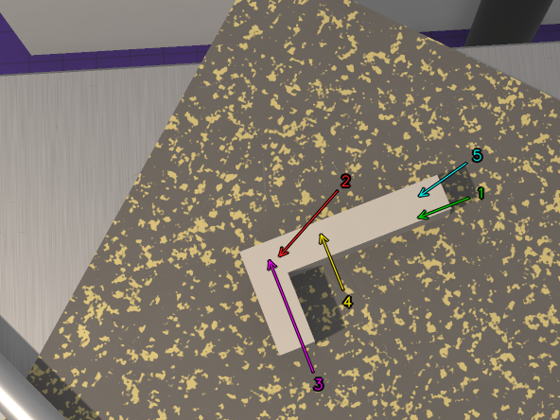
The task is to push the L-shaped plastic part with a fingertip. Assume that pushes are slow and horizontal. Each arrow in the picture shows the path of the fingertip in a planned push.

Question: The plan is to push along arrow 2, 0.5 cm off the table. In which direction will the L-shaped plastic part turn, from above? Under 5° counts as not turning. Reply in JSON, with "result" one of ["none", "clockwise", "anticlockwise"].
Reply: {"result": "anticlockwise"}
